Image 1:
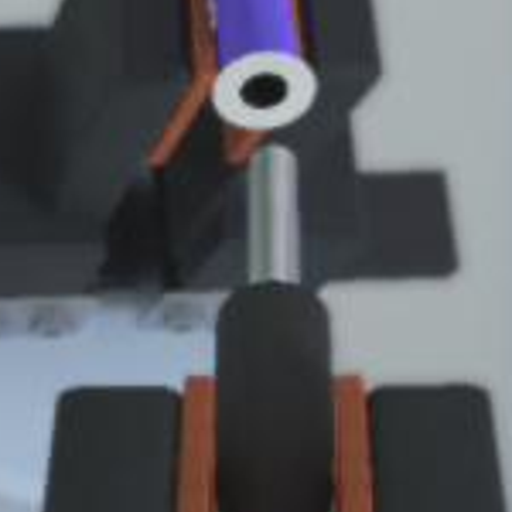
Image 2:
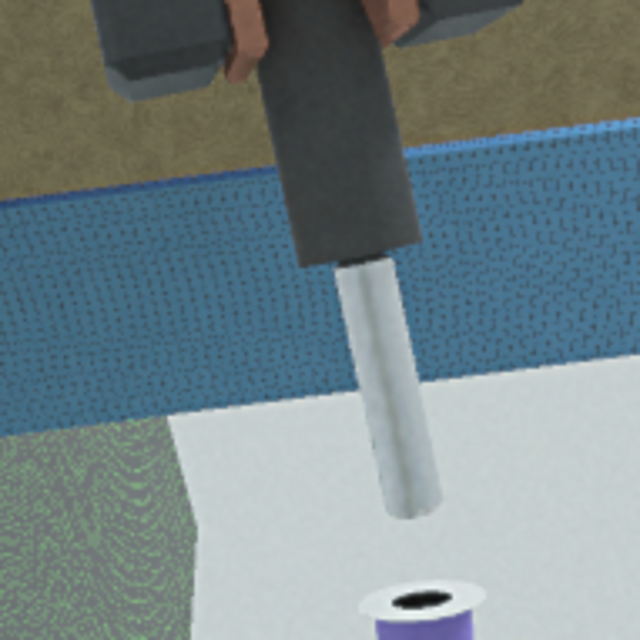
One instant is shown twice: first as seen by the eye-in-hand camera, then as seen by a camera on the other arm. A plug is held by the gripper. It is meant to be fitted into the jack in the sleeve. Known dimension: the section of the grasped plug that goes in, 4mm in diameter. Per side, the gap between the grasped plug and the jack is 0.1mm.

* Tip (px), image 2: (416,513)
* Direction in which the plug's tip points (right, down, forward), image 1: [-0.01, -0.51, 0.86]
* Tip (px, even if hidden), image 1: (272,159)
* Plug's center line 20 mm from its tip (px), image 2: (354,225)
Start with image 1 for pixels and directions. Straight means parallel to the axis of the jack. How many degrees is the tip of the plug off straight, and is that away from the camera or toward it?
5°, away from the camera
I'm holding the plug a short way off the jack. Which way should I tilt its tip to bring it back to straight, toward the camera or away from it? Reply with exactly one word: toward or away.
toward
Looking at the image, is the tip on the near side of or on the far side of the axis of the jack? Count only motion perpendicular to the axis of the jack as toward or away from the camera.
Far side
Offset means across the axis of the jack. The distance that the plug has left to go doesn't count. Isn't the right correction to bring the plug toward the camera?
Yes
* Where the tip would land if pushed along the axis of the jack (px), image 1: (264,104)
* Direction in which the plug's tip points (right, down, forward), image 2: [0.21, 0.98, 0.03]
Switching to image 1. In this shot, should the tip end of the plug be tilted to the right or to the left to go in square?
It should be tilted to the left.
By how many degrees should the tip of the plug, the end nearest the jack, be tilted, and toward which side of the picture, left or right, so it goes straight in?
6° to the left
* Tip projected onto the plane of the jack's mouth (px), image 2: (425,607)
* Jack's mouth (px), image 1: (264,90)
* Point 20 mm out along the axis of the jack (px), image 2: (394,314)
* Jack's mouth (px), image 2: (421,600)
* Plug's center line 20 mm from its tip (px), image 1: (273,342)
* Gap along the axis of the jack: 6.5 mm
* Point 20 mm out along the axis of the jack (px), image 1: (292,271)
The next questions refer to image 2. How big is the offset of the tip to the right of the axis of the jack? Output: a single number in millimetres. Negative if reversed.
0.2
